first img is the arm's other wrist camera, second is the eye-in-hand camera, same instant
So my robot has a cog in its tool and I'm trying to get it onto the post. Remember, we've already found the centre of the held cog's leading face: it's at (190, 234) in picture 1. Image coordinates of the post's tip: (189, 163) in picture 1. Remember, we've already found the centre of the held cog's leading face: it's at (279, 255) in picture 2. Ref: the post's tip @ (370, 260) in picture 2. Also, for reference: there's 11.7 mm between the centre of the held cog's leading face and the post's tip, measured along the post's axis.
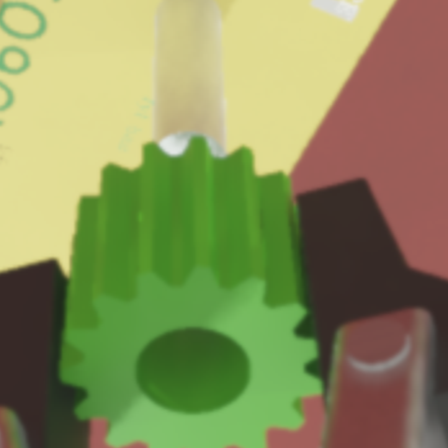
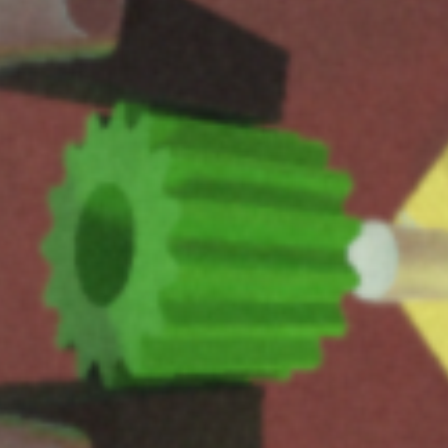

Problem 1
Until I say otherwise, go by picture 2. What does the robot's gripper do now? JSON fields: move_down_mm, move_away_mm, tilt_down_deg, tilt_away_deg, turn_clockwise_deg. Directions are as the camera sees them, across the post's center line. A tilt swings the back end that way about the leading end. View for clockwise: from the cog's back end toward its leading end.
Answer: {"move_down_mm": 0.0, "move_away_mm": 0.0, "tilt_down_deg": 0, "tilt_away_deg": 0, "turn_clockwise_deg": 0}
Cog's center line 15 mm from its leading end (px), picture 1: (192, 342)
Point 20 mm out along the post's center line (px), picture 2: (206, 251)
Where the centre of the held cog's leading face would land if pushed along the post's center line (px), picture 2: (370, 260)
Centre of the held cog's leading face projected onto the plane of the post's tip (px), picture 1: (189, 163)

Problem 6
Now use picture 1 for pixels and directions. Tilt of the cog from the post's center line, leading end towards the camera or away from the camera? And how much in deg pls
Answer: 0 deg

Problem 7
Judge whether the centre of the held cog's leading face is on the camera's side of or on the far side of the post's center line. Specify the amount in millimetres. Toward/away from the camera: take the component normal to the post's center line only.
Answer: 0.0 mm
